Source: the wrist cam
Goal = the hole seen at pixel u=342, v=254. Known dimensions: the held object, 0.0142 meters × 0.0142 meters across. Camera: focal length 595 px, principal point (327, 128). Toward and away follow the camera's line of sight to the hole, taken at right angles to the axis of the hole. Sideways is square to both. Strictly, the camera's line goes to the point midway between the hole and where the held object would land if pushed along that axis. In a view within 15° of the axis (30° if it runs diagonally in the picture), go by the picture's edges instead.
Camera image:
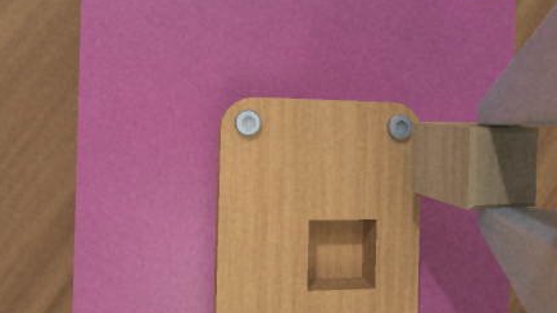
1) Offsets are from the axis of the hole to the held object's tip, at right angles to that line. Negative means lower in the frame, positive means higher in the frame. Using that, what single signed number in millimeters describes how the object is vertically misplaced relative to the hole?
+27.3 mm

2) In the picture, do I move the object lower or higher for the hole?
Move it lower in the picture.

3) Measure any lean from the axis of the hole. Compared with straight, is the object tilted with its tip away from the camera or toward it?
It's tilted with its tip toward the camera.

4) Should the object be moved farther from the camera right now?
No

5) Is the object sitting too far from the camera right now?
Yes
